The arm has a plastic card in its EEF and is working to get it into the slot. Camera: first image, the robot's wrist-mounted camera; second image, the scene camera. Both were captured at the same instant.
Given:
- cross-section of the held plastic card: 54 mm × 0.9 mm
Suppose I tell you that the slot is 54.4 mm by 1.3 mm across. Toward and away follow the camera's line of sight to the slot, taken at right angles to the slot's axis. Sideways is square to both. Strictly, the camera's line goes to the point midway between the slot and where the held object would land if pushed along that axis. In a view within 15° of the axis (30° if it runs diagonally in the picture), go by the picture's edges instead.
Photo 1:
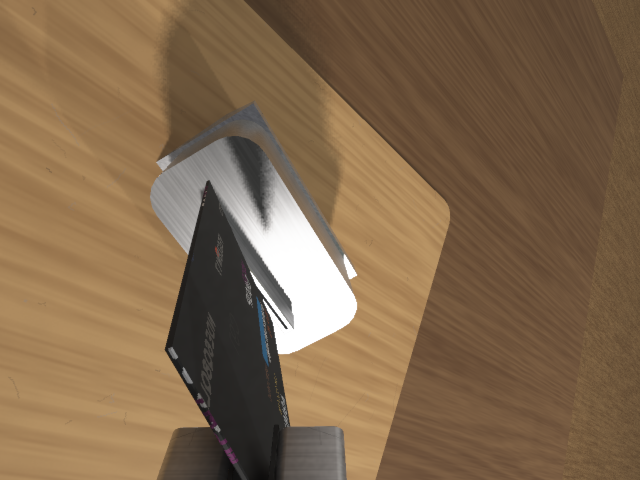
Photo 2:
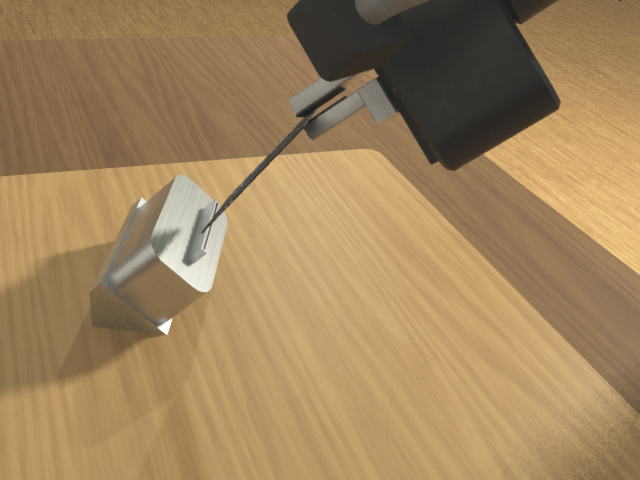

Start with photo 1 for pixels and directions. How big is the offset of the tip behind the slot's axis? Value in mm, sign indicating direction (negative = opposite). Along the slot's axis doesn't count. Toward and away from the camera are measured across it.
-17.6

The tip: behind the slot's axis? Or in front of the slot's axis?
In front
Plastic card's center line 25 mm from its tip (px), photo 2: (242, 186)
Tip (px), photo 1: (242, 257)
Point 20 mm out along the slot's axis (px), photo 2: (234, 206)
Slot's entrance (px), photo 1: (250, 279)
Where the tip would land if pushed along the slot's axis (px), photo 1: (246, 236)
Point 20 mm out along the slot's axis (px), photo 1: (246, 309)

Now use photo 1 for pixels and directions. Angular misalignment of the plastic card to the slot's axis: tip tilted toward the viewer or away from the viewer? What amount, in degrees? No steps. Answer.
4.7 deg away

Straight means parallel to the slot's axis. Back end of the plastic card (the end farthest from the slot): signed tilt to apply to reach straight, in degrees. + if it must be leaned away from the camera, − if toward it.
4.7°

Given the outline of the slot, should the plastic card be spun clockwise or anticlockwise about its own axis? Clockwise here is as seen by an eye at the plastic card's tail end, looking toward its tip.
Anticlockwise

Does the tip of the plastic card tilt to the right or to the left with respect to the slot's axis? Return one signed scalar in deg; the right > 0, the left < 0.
-5.1

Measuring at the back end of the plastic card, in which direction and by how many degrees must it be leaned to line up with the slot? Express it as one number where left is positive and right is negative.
+5.1°

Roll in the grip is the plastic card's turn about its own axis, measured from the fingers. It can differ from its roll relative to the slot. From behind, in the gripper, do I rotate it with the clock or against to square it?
with

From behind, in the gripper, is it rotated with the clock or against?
against
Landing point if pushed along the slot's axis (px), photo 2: (196, 229)

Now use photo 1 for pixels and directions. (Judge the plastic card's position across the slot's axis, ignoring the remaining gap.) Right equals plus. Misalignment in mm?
-3.8 mm
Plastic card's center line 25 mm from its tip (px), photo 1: (244, 292)
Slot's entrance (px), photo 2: (211, 224)
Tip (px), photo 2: (216, 214)

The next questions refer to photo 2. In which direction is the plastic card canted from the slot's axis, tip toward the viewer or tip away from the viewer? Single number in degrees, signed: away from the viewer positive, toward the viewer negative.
2.4

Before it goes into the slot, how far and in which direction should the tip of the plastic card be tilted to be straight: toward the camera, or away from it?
2.4° toward the camera

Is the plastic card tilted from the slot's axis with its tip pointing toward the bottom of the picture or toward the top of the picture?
Down
